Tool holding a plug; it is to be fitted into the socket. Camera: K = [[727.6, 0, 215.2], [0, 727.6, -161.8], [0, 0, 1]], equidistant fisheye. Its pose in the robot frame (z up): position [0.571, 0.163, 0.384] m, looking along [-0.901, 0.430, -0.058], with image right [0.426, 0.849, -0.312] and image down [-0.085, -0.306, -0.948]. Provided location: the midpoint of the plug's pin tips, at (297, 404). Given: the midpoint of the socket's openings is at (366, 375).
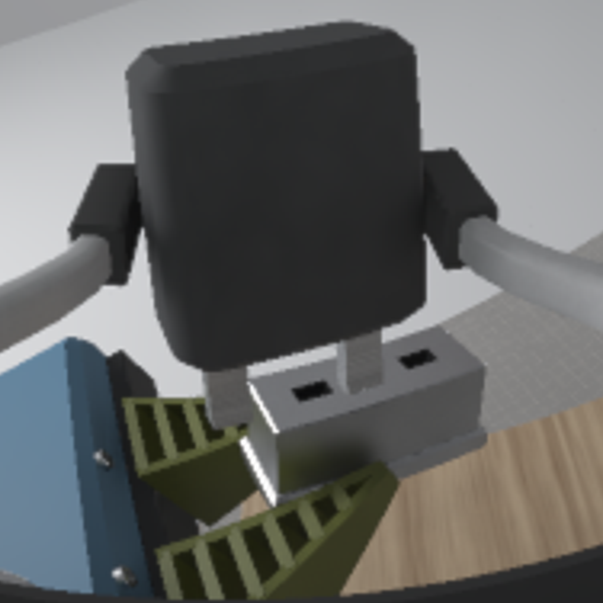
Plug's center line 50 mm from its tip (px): (273, 124)
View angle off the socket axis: 51 deg
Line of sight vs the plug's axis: 52 deg
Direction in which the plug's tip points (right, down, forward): [0.09, 0.99, -0.13]
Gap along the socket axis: 11 mm
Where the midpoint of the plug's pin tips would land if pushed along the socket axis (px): (298, 448)
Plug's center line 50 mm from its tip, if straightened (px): (287, 129)
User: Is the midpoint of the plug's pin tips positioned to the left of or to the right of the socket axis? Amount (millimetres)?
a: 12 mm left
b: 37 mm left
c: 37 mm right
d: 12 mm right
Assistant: a
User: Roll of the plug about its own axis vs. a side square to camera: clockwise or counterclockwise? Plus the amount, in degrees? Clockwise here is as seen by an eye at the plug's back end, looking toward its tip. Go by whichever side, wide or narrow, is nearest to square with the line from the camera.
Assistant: Counterclockwise, 18 deg
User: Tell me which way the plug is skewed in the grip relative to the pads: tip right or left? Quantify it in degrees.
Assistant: Right, 4 deg
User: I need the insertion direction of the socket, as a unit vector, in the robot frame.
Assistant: [0.00, -0.28, -0.96]
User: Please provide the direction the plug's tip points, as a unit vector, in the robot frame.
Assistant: [0.07, -0.28, -0.96]
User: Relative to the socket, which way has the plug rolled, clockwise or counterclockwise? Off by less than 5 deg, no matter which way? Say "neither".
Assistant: neither
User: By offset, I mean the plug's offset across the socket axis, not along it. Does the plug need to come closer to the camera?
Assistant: No.
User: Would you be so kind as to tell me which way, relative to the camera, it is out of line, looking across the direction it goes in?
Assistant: Toward the camera
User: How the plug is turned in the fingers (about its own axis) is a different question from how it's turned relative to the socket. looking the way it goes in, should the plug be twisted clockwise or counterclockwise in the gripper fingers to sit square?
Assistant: clockwise
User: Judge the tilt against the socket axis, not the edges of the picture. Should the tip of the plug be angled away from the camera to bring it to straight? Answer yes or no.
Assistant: yes
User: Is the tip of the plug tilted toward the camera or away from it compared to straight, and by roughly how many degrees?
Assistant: Toward the camera, 3°
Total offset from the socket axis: 24 mm
